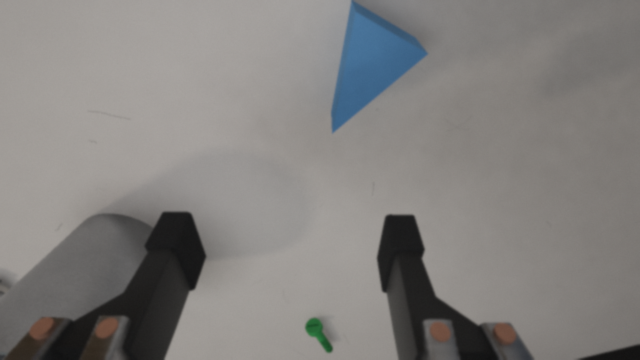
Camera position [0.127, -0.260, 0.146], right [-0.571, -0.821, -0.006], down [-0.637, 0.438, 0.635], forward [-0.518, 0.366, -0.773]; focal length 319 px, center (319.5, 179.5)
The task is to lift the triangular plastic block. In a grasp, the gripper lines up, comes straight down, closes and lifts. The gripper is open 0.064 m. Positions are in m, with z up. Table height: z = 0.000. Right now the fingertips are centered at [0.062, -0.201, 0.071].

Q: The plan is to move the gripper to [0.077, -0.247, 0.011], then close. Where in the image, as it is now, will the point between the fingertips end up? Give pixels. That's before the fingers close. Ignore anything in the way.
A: [364, 66]

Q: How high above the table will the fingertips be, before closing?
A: 0.011 m

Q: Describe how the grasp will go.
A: It's held firmly, and lifts cleanly.

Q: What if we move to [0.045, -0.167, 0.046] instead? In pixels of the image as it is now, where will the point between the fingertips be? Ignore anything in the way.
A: [260, 241]
